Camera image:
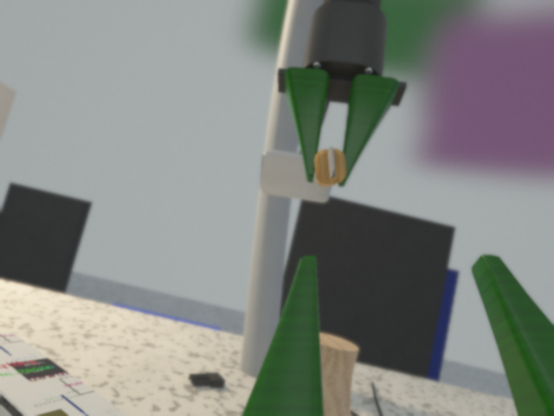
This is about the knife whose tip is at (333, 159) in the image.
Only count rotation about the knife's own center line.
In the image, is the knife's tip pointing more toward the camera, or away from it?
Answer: toward

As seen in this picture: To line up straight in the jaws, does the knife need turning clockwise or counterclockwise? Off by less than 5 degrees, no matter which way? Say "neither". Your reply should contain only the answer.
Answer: clockwise

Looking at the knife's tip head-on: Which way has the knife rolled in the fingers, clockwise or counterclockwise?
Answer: counterclockwise

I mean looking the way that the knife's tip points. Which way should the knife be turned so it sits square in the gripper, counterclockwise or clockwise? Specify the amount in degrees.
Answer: counterclockwise, 13 degrees

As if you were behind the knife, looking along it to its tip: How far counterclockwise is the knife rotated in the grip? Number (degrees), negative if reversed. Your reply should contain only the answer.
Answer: -13
